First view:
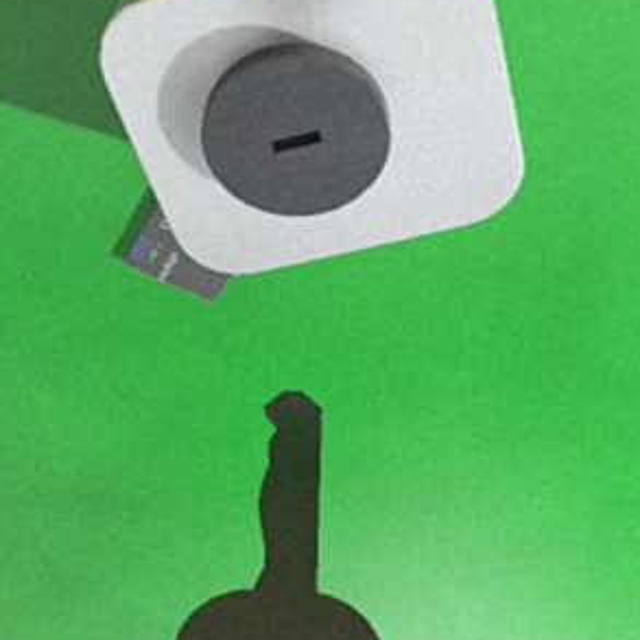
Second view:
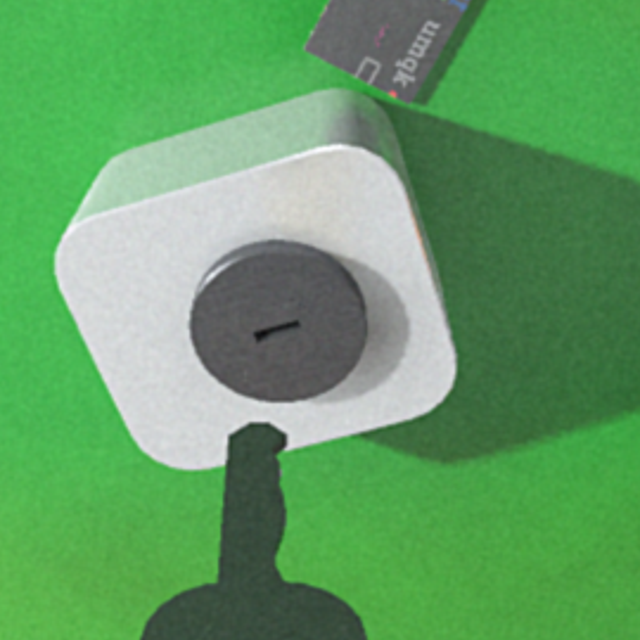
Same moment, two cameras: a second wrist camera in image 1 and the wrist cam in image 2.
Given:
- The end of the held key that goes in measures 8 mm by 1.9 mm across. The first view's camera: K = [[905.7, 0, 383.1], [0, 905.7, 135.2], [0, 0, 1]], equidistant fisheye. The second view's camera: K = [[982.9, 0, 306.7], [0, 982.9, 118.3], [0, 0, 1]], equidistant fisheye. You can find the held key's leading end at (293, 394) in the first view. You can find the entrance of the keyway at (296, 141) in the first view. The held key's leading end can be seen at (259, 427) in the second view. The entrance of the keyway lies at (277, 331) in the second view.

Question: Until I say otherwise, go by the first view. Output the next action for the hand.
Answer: Tilt the held key's back end 3° right, pivoting on its leading end. Turn it 17° counterclockwise, as seen from its back end. Shift the held key 11.8 mm toward the camera. Then guide it straight in.
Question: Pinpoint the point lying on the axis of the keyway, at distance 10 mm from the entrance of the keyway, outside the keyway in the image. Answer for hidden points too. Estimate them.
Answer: (295, 175)
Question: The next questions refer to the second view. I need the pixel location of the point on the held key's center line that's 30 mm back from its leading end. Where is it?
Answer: (255, 585)
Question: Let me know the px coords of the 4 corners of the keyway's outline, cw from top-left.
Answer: (252, 331), (298, 319), (302, 331), (257, 343)
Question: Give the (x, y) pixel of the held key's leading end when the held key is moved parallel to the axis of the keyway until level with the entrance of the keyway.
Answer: (275, 272)
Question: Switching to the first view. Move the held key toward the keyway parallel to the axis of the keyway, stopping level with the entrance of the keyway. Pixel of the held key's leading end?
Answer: (295, 199)
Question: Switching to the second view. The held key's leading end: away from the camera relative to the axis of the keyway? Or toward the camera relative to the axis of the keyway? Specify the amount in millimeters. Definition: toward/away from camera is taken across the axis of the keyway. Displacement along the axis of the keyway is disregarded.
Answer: Toward, 11.7 mm
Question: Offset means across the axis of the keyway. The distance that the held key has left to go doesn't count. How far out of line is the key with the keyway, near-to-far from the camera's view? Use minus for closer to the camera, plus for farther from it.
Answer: -11.7 mm
